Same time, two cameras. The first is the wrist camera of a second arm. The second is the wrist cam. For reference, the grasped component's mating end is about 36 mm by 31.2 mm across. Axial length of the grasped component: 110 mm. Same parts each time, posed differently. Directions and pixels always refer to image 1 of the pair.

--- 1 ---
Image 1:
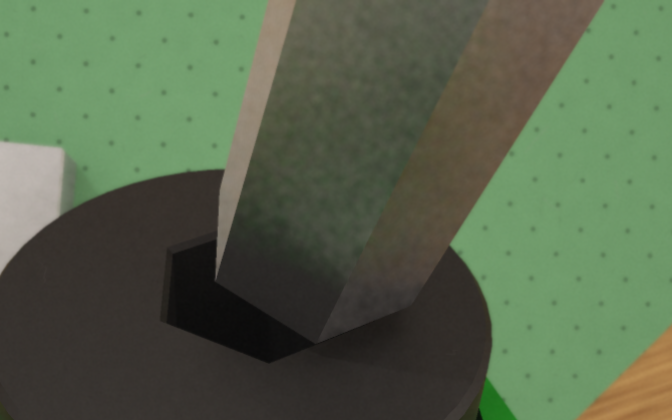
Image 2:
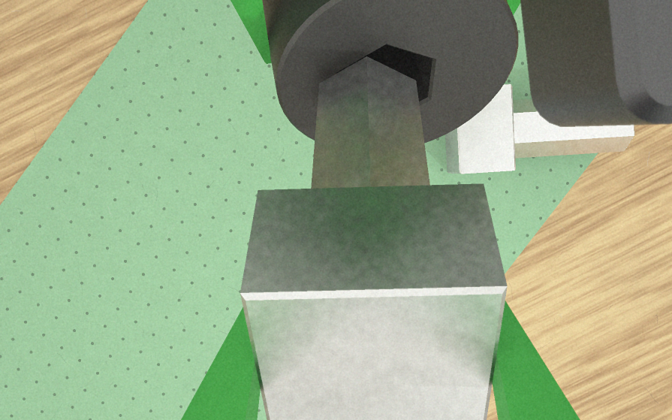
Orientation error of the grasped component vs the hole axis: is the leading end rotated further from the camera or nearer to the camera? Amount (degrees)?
further, 17 degrees

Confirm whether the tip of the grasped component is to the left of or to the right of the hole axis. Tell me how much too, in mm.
right, 7.3 mm

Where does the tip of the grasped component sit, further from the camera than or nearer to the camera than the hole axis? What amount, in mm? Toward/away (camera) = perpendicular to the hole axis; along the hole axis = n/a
nearer, 0.6 mm

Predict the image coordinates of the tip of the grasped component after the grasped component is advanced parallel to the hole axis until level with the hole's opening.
(309, 286)

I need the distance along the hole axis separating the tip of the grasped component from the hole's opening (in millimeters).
7.3 mm

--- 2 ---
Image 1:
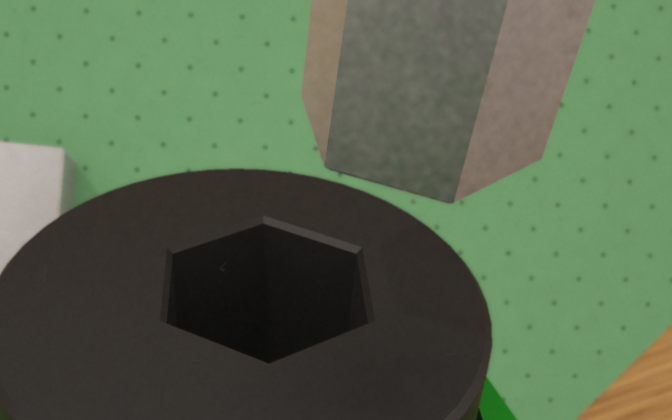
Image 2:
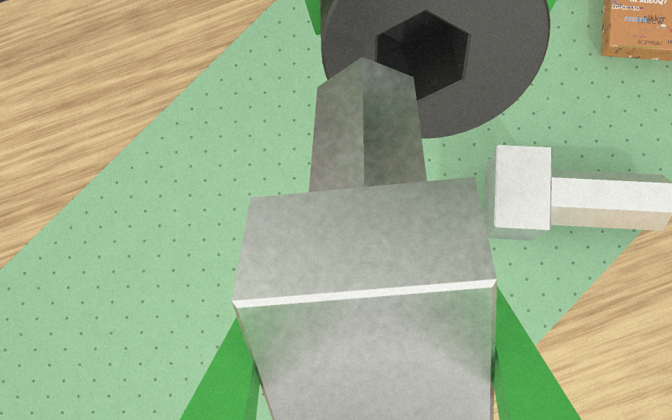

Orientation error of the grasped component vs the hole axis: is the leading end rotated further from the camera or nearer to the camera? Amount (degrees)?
further, 4 degrees

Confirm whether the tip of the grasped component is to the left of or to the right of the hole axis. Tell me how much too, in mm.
right, 21.3 mm

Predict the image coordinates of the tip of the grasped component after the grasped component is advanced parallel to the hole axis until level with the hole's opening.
(394, 287)

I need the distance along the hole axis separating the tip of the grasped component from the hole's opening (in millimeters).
28.9 mm

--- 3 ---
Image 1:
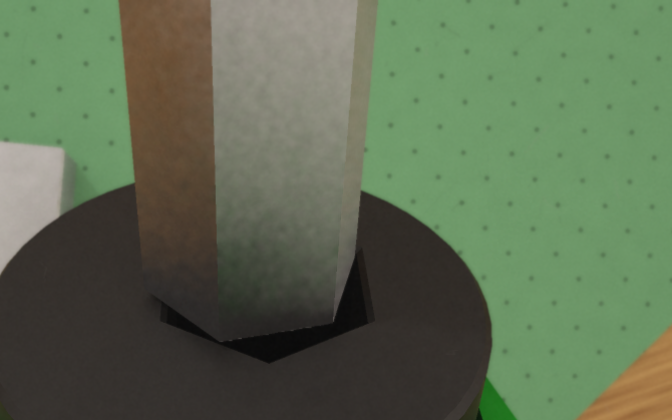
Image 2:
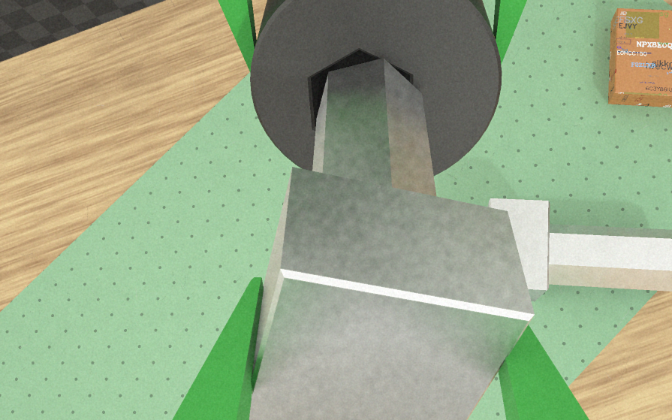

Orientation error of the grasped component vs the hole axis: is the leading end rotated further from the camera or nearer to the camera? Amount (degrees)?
0 degrees

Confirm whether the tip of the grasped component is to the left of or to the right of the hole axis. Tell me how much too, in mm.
left, 2.4 mm

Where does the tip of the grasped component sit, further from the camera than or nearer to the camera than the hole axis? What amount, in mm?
0.0 mm

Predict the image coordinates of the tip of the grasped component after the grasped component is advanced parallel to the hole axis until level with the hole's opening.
(251, 281)

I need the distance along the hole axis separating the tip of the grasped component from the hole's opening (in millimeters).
0.8 mm

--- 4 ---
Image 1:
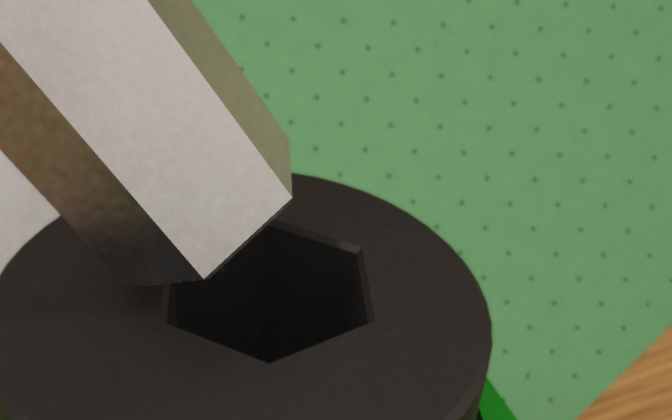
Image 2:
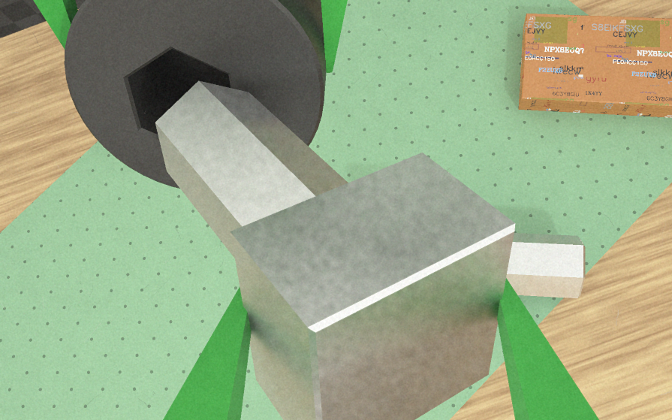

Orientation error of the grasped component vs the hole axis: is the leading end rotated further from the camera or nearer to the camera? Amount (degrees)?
nearer, 2 degrees

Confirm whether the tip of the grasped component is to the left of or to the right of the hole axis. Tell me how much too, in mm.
left, 8.7 mm

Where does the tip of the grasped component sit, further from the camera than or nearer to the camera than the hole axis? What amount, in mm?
further, 3.9 mm

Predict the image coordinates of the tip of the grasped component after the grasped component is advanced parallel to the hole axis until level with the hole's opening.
(214, 267)

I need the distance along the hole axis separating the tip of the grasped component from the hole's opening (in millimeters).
10.4 mm
